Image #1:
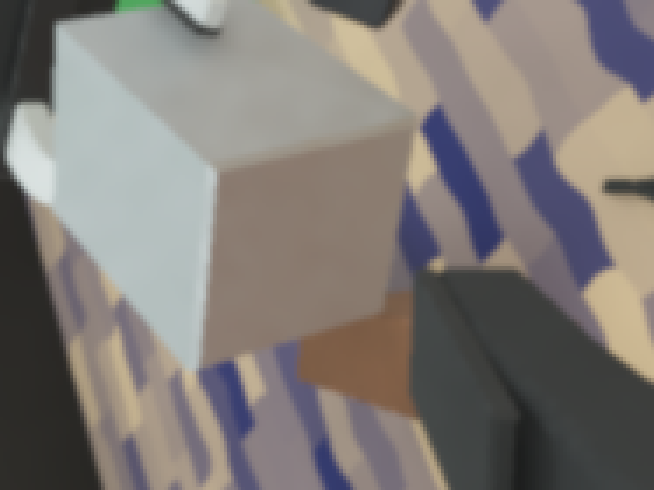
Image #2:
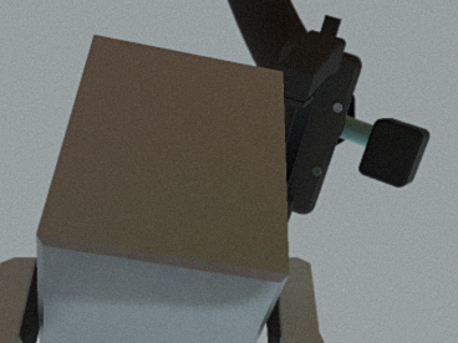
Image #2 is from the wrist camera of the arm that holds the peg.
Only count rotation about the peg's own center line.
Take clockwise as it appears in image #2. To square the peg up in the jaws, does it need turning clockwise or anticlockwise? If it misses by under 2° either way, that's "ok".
anticlockwise
